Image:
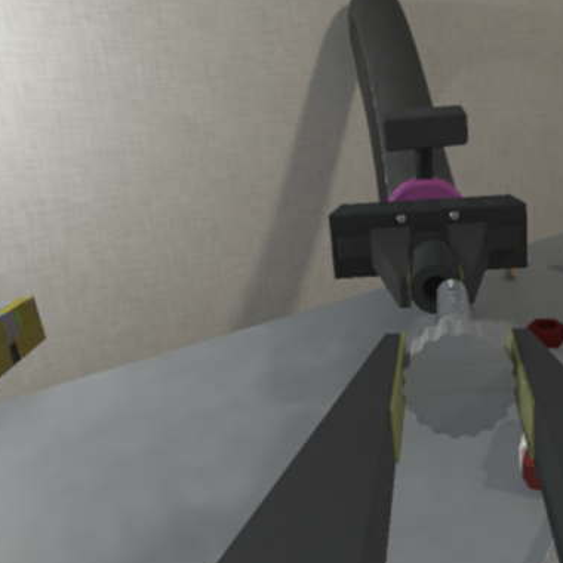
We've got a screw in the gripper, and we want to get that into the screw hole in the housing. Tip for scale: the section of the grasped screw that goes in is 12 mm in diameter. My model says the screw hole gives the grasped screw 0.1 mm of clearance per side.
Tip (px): [451, 293]
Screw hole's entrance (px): [436, 289]
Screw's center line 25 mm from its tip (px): [453, 316]
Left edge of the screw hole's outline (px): [422, 292]
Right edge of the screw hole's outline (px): [450, 286]
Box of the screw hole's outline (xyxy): [421, 275, 450, 303]
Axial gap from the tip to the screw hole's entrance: 9 mm

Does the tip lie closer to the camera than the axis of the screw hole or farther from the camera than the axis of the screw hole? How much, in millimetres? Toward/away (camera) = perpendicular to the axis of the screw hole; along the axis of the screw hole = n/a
0 mm

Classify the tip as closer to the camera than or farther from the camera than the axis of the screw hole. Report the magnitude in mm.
0 mm

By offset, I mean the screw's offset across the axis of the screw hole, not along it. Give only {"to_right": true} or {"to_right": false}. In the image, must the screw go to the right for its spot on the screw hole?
{"to_right": false}

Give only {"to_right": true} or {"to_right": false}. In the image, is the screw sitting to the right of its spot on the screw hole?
{"to_right": true}

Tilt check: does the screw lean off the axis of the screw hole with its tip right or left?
Right

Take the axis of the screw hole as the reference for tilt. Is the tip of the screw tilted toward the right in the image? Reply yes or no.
yes
